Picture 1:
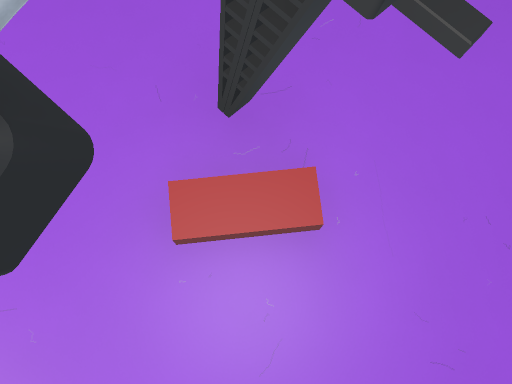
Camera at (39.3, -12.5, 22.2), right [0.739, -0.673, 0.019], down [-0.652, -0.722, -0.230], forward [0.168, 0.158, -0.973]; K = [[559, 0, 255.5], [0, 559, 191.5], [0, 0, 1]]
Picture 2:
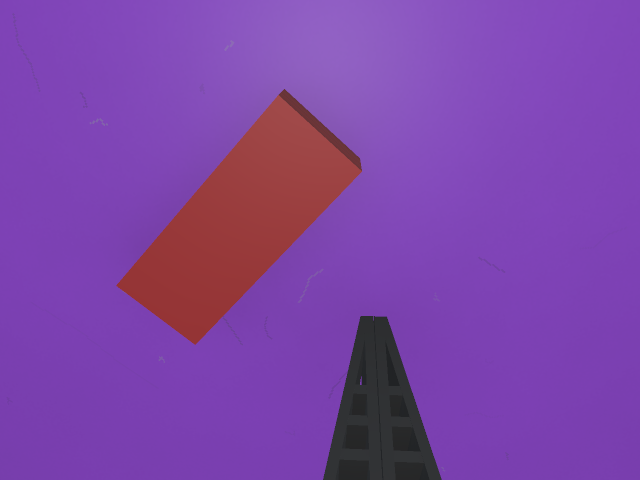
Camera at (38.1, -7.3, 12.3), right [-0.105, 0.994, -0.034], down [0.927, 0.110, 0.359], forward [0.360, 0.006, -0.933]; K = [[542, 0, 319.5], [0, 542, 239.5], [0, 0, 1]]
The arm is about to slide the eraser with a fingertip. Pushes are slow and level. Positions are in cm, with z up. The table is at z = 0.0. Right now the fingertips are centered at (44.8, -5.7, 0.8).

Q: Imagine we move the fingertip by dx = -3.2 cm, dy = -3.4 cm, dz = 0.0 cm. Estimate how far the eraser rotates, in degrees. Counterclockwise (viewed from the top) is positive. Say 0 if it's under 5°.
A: 36

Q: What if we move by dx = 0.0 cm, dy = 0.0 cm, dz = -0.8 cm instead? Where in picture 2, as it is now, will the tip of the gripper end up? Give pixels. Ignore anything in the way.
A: (370, 318)

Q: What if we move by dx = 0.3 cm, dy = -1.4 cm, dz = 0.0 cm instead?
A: (313, 339)

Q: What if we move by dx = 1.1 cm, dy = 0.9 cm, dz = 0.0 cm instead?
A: (402, 376)
